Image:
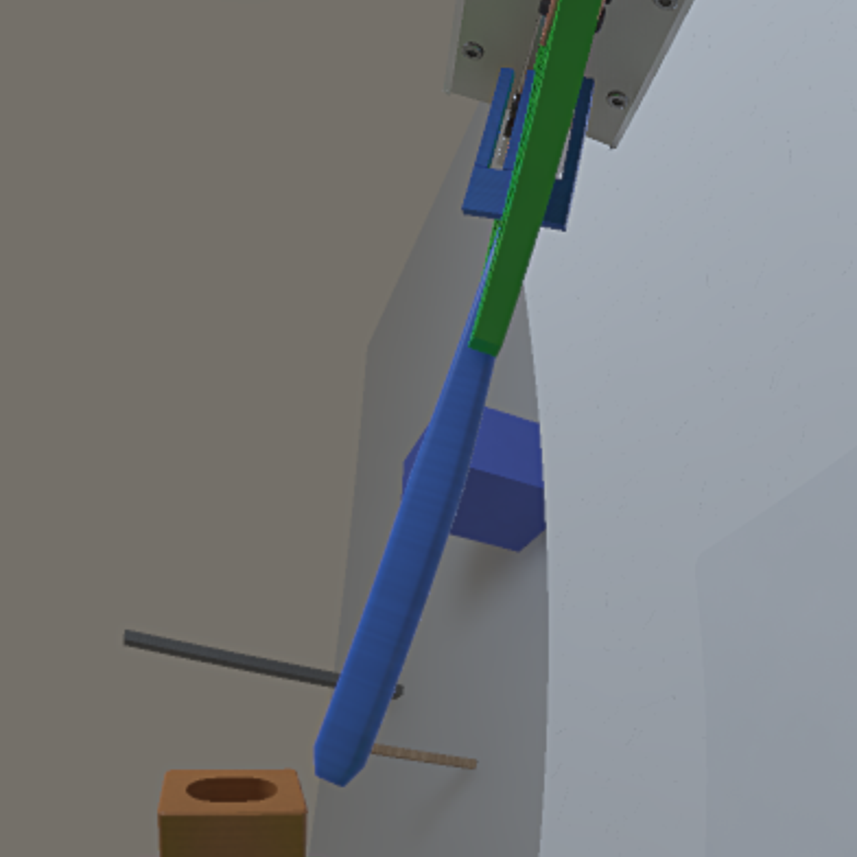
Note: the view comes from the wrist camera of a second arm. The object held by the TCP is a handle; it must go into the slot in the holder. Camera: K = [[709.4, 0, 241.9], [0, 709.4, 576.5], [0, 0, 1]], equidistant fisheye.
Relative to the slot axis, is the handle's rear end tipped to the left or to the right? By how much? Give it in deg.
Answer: right, 19.2 deg
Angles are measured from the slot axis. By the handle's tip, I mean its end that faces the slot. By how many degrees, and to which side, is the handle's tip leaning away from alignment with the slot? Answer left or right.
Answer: 19.2 degrees, left
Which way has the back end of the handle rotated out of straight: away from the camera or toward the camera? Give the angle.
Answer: Away from the camera, 6.6°
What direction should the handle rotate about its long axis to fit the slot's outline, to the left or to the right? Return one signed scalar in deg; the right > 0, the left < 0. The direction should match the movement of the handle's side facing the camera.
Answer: 29.7
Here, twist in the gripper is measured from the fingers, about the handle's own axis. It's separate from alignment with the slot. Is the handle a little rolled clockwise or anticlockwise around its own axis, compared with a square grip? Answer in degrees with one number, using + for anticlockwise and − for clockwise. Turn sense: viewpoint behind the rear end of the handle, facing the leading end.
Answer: -18.3
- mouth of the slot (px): [231, 789]
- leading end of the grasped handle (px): [329, 780]
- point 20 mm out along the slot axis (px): [231, 664]
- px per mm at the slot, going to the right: 6.5
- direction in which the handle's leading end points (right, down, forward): [-0.33, 0.94, 0.01]
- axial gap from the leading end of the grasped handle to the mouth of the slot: 1.7 mm
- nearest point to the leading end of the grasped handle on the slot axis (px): [231, 779]
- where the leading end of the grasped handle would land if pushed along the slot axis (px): [329, 790]
